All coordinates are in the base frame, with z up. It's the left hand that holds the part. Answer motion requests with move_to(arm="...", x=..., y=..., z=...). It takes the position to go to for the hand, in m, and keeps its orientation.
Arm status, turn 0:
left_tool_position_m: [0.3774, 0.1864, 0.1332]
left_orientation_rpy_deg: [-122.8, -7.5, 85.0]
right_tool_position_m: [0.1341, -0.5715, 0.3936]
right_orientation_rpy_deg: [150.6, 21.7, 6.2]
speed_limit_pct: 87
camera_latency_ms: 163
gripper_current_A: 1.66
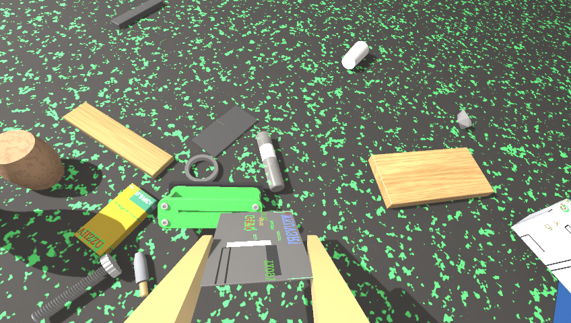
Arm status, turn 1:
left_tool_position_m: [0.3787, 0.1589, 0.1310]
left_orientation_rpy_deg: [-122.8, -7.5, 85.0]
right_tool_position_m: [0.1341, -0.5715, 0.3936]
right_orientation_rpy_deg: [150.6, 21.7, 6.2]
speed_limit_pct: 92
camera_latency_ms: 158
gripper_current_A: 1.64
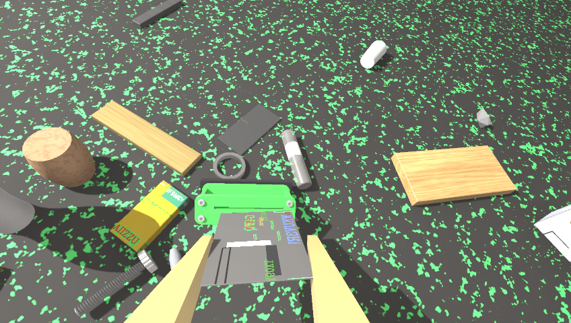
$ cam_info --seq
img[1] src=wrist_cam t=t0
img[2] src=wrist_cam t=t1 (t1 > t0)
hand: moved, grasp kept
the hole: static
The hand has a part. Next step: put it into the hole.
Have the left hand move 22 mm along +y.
move_to(arm="left", x=0.3787, y=0.1809, z=0.1310)
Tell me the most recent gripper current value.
1.64 A
